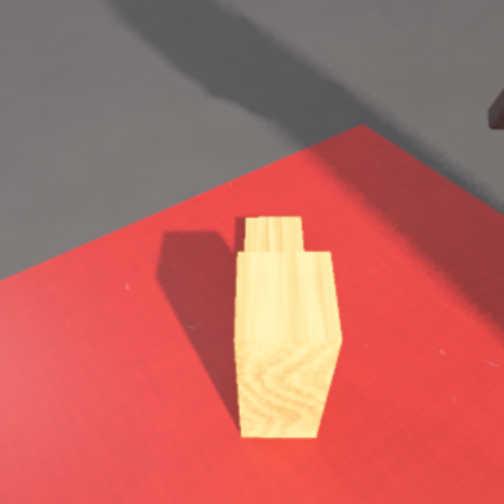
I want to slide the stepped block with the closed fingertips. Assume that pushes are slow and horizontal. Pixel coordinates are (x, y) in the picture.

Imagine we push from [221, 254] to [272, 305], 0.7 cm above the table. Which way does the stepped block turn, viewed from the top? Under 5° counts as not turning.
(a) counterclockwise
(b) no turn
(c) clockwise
c
